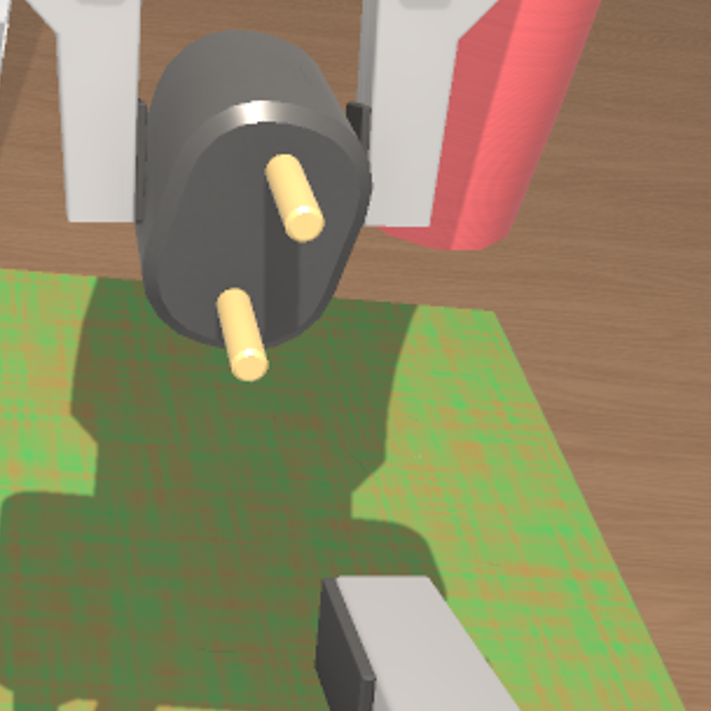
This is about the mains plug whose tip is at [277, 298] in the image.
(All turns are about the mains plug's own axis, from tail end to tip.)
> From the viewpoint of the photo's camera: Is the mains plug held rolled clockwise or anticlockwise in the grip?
clockwise
